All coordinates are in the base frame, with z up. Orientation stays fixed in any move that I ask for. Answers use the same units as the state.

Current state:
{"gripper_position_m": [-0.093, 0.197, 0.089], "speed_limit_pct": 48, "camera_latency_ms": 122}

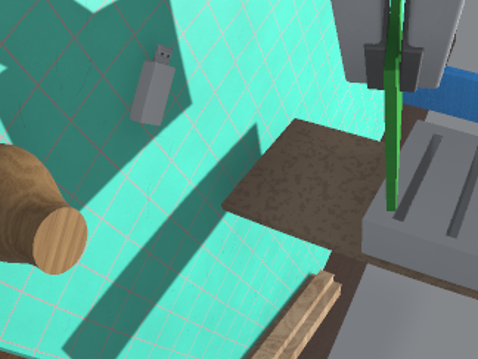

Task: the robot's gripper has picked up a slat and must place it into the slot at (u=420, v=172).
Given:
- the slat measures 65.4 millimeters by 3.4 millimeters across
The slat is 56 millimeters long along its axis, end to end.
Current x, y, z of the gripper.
[-0.093, 0.197, 0.089]
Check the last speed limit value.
48%
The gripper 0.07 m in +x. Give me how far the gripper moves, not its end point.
[0.070, 0.000, 0.000]
